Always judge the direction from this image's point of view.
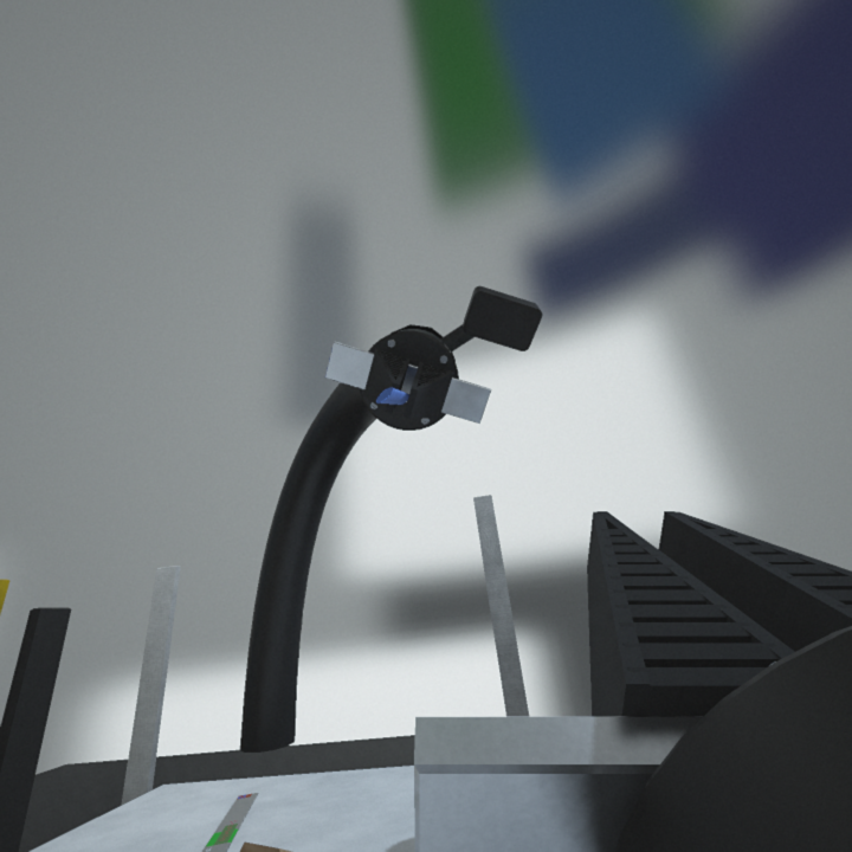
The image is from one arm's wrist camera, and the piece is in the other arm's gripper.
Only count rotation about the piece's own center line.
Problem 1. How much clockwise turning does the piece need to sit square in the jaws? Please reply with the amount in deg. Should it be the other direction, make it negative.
-32
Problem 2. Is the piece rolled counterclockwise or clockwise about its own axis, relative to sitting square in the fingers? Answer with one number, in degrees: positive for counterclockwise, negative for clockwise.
-32
